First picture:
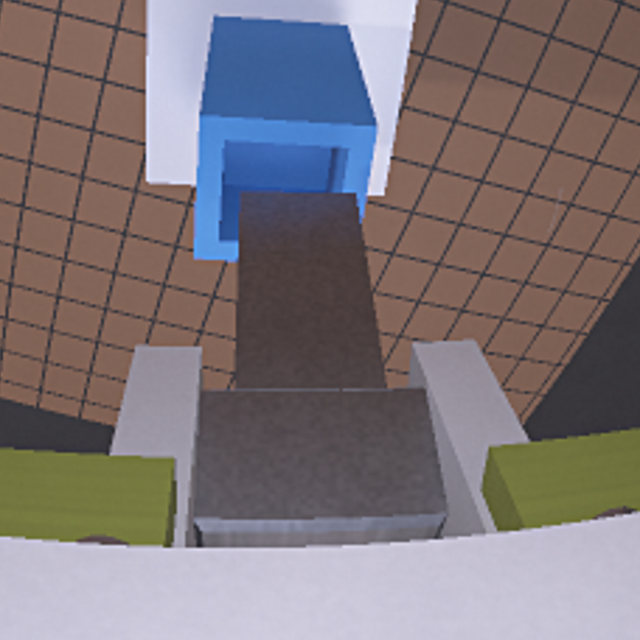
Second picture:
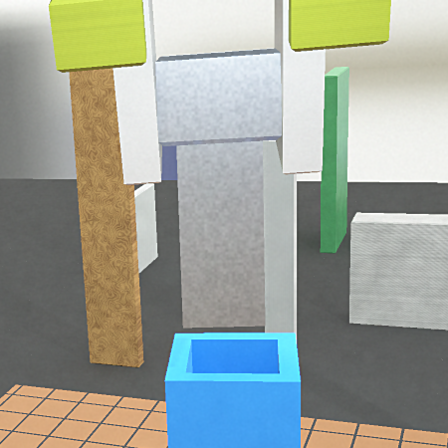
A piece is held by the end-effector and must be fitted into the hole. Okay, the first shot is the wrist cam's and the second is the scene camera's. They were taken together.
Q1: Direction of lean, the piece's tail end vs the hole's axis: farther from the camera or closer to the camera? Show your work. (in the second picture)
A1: If it were straight, the piece would be seen about 70° from end-on
It's seen about 74° from end-on
Its tail end leans 74 - 70 = 4° farther from the camera, so its leading end points closer to the camera
Answer: Farther
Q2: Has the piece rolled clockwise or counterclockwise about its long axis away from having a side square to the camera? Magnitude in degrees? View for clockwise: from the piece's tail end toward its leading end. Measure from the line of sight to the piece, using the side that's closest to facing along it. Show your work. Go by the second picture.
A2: Across its leading end, its midline runs from x=183, y=316 to x=262, y=314
Square to the camera, that would run from x=183, y=316 to x=262, y=315
So it's rolled about 1° counterclockwise
Answer: Counterclockwise, 1°
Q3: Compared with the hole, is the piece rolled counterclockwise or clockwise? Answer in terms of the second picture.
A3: Counterclockwise
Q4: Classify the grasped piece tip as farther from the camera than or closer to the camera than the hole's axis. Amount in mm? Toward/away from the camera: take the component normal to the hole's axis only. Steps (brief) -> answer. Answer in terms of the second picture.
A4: The second picture: leading end at x=222, y=315, hole at x=233, y=355
The first picture: leading end at x=296, y=236, hole at x=281, y=196
Let g be the gap along the axis, d the offset away from the second picture's camera, and s the offset to the right in the second picture
s ≈ -2.3 mm
In the second picture it looks 9.5 mm out along the axis: 0.92 g + 0.38 d = 9.5
In the first picture it looks 6.8 mm out along the axis: 0.55 g + 0.83 d - 0.08 s = 6.8
Solving: g = 9.7 mm, d = 1.6 mm
Answer: Farther, 1.6 mm
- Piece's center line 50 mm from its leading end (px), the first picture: x=310, y=498
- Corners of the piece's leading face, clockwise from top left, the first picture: x=239, y=191, x=356, y=192, x=347, y=276, x=240, y=276
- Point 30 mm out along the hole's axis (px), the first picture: x=287, y=309
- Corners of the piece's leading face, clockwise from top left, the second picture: x=183, y=306, x=259, y=304, x=265, y=326, x=183, y=328
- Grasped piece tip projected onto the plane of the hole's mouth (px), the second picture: x=223, y=353
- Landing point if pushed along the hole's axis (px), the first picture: x=293, y=204
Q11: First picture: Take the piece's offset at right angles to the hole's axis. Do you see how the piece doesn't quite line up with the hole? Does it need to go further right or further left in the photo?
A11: It needs to go further left.
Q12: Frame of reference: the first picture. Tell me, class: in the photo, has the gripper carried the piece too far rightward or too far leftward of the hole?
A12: It has carried it too far rightward.
